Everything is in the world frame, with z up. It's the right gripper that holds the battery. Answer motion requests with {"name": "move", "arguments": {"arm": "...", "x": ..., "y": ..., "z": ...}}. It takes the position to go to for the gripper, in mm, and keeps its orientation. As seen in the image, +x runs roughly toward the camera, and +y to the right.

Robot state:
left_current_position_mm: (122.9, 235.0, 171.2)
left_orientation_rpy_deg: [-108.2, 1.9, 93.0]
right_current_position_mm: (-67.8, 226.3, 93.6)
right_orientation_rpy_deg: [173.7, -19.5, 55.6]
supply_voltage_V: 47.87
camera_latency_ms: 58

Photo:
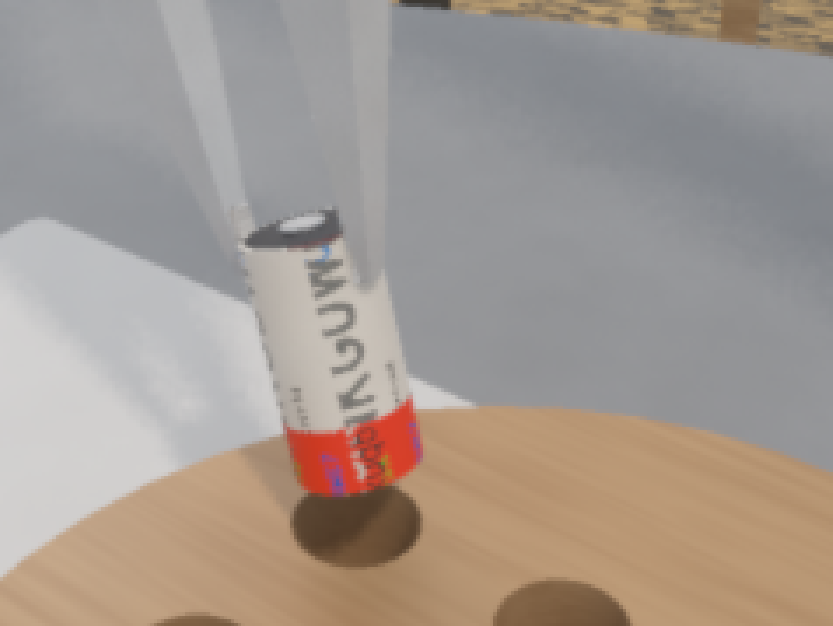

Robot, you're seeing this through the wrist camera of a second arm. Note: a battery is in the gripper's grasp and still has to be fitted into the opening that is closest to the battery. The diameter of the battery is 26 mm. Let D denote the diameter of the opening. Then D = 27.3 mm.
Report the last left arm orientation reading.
[-108.2, 1.9, 93.0]
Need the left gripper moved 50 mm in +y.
{"name": "move", "arguments": {"arm": "left", "x": 122.9, "y": 285.0, "z": 171.2}}
